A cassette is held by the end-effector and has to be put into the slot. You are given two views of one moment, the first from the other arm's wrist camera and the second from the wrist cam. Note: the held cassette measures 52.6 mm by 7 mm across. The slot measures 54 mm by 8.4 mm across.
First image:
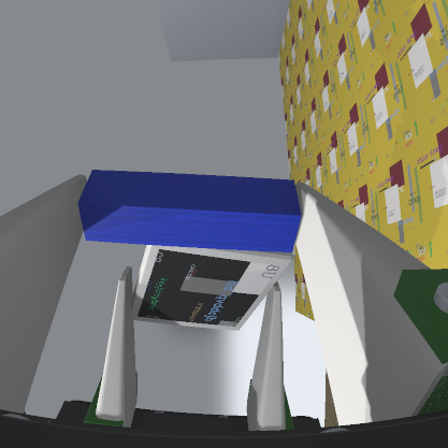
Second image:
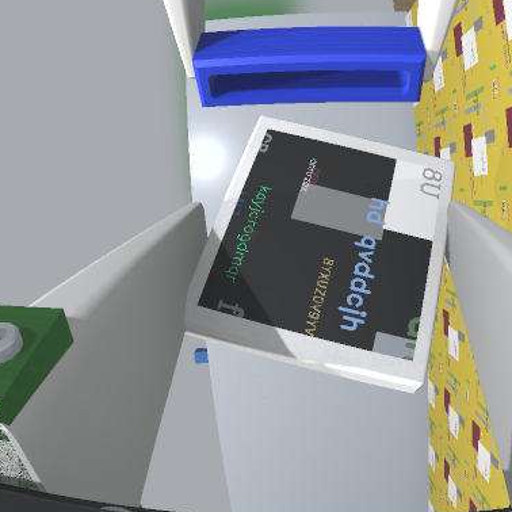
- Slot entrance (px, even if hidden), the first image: (189, 231)
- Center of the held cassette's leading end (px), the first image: (226, 241)
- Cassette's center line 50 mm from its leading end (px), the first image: (190, 310)
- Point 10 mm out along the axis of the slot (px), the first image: (188, 253)
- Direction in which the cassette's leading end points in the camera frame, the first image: [0.27, -0.67, -0.70]
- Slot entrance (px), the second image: (308, 83)
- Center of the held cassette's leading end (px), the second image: (357, 143)
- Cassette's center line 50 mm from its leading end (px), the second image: (308, 317)
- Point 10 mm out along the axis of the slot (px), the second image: (308, 106)
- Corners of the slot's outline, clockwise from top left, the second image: (206, 75), (410, 70), (407, 95), (211, 99)
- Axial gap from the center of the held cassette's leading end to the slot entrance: 13.5 mm
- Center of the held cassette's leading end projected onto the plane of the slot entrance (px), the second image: (354, 110)
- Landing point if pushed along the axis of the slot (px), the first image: (229, 212)
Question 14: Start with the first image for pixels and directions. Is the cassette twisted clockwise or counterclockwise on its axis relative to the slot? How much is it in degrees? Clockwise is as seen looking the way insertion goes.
Clockwise, 5.9°
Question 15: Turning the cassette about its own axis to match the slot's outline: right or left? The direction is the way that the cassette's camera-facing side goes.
Left
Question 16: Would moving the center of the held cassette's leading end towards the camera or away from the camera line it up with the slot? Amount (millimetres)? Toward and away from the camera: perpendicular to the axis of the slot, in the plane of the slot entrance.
Towards, 9.8 mm
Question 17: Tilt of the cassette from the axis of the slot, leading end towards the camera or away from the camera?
Towards
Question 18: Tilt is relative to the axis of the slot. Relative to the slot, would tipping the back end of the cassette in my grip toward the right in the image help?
Yes
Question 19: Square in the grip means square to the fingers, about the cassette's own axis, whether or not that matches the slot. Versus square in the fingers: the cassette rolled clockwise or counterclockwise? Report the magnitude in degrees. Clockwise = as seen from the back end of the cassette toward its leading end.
Clockwise, 5.4°
